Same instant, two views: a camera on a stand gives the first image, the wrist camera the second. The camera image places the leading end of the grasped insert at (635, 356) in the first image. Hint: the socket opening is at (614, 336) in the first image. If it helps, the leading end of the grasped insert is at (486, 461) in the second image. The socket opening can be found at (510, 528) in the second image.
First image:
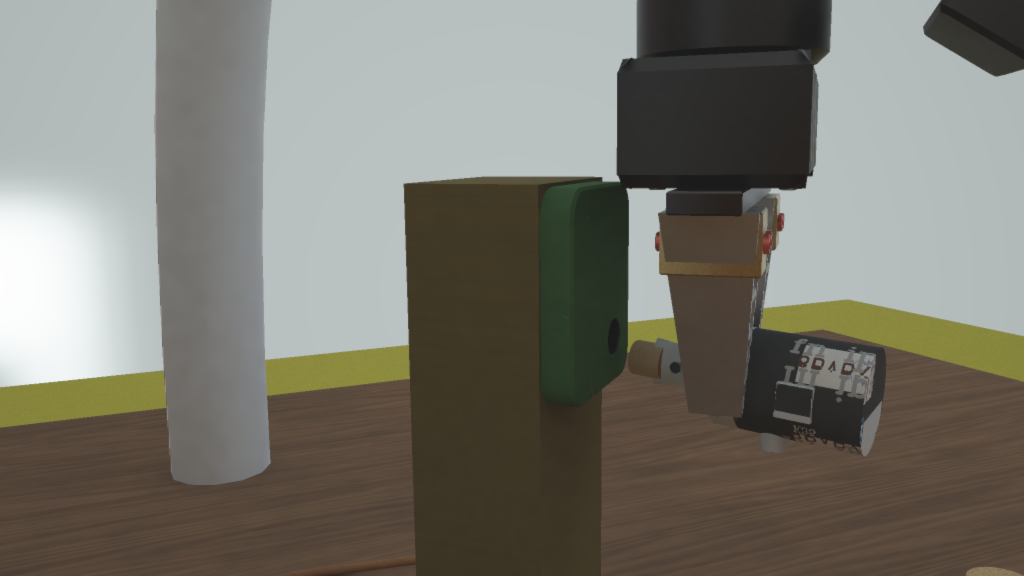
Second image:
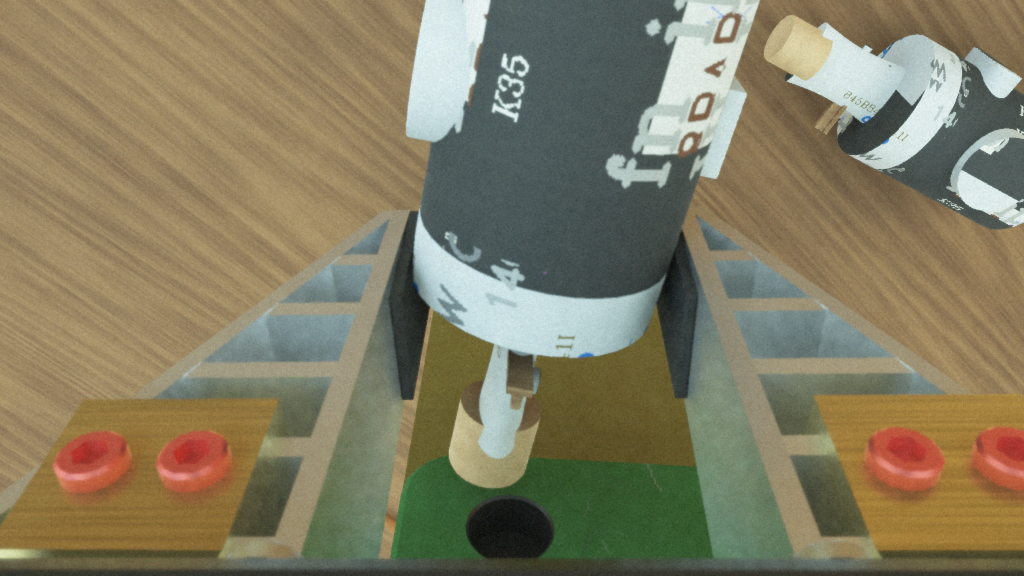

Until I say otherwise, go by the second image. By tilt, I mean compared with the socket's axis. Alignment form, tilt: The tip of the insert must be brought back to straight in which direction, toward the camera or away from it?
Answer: The tip must be brought back 3° away from the camera.

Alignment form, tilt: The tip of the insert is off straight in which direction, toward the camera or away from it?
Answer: The tip is off straight by 3° toward the camera.

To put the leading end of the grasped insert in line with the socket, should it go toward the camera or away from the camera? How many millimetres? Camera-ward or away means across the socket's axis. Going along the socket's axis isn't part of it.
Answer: toward, 7 mm

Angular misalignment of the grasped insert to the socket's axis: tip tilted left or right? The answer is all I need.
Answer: left

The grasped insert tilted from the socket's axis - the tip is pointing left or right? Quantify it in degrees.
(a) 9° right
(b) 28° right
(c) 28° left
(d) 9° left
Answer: d
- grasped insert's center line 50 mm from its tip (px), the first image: (787, 385)
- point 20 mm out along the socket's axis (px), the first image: (674, 341)
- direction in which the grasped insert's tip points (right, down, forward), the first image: [-0.84, -0.13, 0.53]
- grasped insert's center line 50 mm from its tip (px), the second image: (567, 143)
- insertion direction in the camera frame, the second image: [-0.05, 0.83, 0.55]
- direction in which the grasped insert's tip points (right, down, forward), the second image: [-0.20, 0.84, 0.50]
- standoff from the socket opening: 6 mm
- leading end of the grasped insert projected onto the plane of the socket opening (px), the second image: (485, 490)
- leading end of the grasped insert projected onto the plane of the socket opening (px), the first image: (617, 355)

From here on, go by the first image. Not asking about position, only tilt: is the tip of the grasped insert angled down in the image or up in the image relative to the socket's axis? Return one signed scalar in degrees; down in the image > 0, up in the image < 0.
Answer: -5

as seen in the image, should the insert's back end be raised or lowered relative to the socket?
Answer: it should be raised.

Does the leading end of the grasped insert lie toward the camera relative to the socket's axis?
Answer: no
